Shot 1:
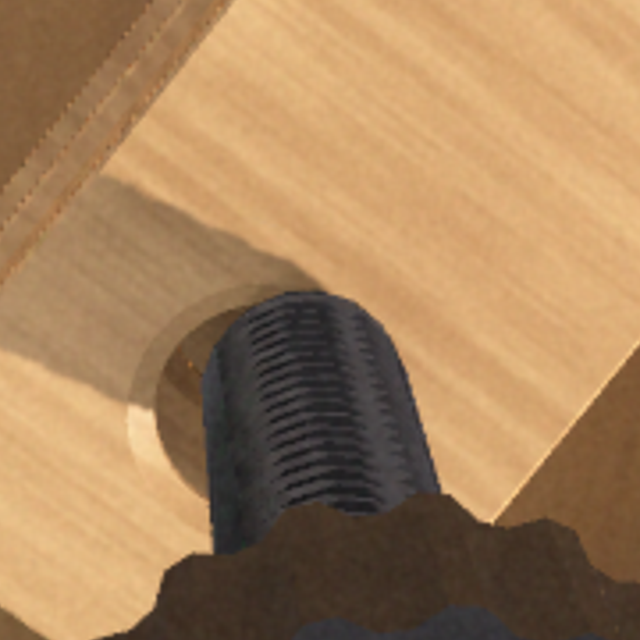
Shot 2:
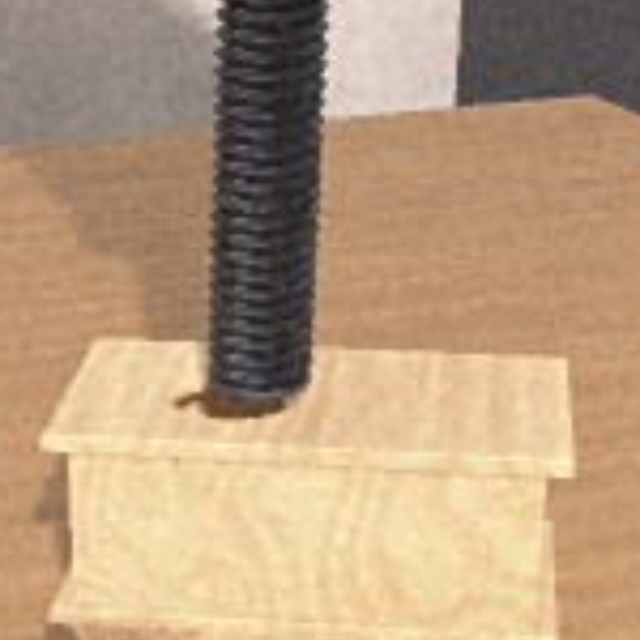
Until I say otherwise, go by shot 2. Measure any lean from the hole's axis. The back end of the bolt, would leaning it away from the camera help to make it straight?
Yes
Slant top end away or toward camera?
away
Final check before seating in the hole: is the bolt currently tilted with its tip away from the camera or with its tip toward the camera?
It is tilted with its tip 2° away from the camera.
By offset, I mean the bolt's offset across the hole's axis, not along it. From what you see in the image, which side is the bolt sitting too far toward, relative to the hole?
The right
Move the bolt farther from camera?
Yes
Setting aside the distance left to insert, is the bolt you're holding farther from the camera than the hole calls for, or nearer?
Nearer
